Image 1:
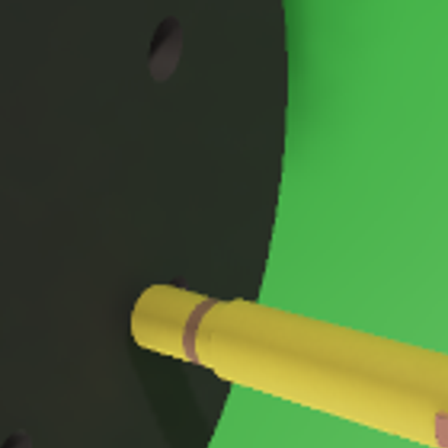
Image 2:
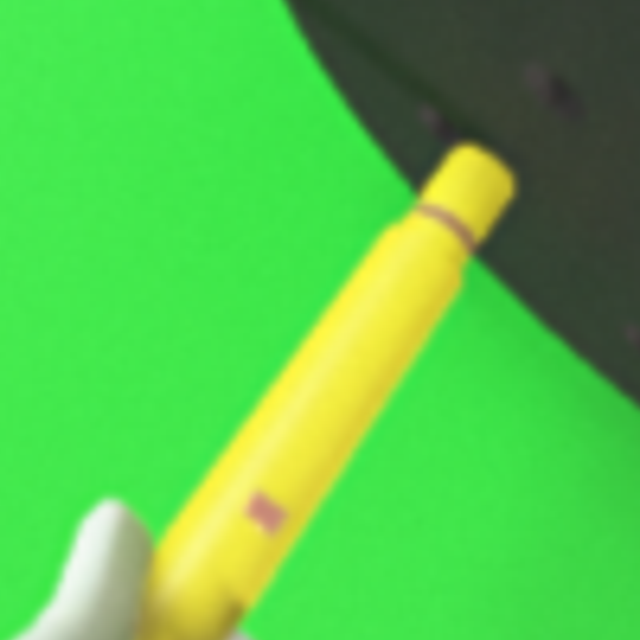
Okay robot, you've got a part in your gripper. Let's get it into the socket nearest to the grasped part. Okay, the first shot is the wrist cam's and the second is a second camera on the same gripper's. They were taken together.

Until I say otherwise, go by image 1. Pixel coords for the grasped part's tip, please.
(152, 315)
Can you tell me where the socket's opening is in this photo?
(173, 307)
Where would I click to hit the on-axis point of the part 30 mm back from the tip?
(382, 383)
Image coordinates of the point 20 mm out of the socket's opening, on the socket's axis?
(336, 347)
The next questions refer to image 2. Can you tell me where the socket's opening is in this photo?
(443, 130)
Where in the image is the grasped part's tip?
(483, 170)
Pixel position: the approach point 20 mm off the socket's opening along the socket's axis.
(311, 265)
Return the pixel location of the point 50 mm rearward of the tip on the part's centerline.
(183, 607)
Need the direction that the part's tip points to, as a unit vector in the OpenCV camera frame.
[0.58, -0.69, 0.44]
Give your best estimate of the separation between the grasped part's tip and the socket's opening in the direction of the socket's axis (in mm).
2.3 mm
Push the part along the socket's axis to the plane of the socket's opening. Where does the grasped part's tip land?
(499, 154)
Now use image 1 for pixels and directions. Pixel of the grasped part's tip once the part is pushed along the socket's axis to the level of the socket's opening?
(133, 310)
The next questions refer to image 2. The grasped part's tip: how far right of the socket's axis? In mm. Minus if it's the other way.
5.7
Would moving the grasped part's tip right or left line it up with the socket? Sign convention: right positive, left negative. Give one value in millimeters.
-5.7
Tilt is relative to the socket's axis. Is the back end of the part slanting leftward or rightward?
It slants rightward.
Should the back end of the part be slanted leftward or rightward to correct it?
It should be slanted leftward.
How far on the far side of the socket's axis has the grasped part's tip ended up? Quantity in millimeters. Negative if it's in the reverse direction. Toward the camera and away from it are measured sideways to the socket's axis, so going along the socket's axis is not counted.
-7.5
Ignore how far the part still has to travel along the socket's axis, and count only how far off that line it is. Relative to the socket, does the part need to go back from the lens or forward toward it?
Back from the lens, 7.5 mm.
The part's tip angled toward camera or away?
away
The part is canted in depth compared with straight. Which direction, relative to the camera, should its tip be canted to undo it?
Toward the camera
